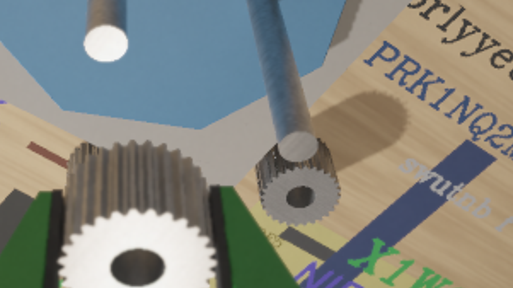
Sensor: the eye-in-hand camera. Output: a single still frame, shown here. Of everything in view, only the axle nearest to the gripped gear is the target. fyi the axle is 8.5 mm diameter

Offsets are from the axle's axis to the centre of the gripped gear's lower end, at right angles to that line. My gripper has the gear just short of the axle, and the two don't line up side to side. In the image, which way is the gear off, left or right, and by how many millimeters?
Right, 5.8 mm

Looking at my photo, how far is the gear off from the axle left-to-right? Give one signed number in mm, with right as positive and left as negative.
+5.8 mm

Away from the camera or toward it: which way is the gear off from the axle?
away

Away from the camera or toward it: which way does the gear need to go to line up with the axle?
toward
